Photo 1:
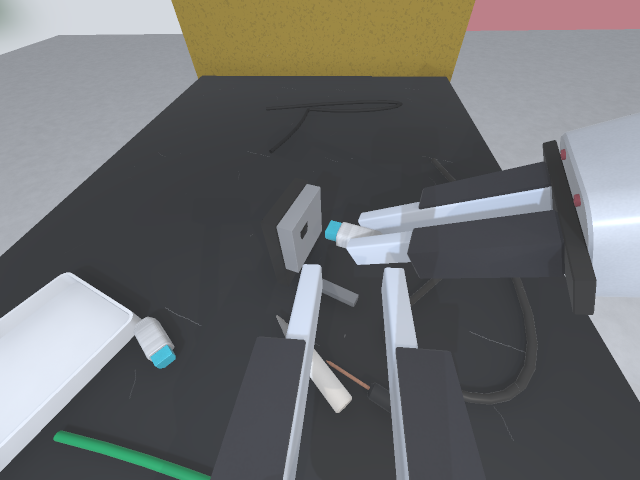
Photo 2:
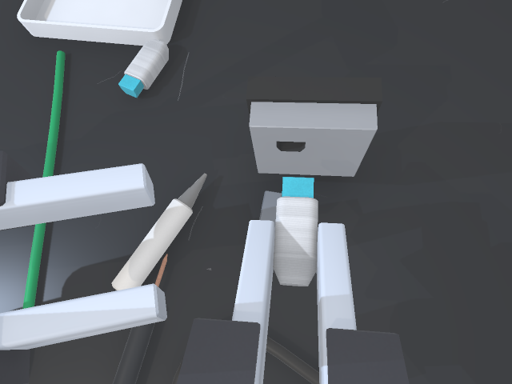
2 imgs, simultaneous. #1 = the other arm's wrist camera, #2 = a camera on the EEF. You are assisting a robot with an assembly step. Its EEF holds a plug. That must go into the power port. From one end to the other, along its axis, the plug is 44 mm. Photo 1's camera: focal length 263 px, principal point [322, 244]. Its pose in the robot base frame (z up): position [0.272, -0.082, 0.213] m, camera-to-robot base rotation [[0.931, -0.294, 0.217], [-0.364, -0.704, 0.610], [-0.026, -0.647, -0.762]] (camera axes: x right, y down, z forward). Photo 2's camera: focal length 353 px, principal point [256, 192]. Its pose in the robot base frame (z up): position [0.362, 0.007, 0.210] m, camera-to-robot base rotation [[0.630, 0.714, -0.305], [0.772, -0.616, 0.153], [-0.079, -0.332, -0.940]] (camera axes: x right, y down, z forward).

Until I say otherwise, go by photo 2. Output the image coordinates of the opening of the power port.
[290, 146]
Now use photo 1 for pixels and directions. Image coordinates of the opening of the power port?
[304, 231]
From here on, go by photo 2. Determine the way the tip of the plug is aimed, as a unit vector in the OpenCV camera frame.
[0.08, -0.94, 0.33]
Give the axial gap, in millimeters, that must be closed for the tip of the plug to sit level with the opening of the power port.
19 mm
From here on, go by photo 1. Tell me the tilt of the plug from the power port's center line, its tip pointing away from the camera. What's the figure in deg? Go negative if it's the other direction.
0
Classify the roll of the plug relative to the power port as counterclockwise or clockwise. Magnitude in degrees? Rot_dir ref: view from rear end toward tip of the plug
1° counterclockwise
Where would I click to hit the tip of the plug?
[327, 230]
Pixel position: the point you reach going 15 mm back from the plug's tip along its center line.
[346, 235]
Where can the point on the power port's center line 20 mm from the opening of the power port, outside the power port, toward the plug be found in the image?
[327, 237]
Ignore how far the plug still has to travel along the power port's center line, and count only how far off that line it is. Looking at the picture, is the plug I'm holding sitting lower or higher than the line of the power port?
higher
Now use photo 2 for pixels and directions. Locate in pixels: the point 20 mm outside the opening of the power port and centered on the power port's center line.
[288, 186]
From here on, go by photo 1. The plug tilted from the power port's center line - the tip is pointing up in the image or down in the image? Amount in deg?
0°
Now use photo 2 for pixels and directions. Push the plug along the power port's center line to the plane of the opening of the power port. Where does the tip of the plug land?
[299, 143]
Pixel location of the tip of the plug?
[298, 181]
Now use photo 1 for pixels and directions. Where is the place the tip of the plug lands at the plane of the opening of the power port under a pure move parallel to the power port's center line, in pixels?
[306, 224]
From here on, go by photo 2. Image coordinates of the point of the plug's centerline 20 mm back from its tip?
[296, 225]
